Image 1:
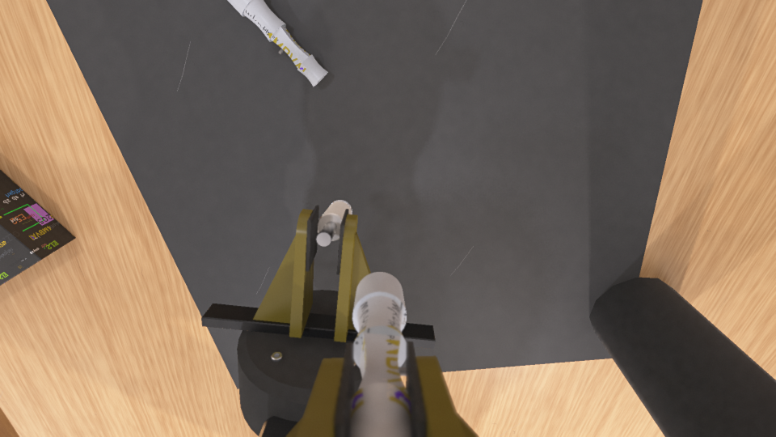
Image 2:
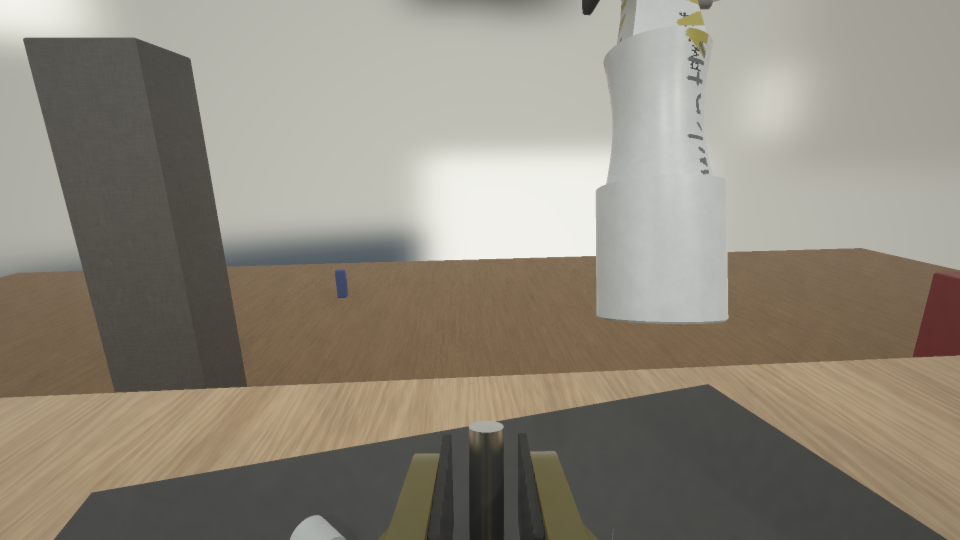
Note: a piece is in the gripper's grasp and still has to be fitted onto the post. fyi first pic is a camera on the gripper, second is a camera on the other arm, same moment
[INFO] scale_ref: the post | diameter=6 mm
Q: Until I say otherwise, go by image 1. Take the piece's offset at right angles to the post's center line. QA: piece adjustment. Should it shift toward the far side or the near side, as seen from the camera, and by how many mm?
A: Near side, 10 mm
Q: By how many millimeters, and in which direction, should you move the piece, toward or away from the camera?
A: 10 mm toward the camera
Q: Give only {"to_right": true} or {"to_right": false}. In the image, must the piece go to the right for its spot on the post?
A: {"to_right": false}
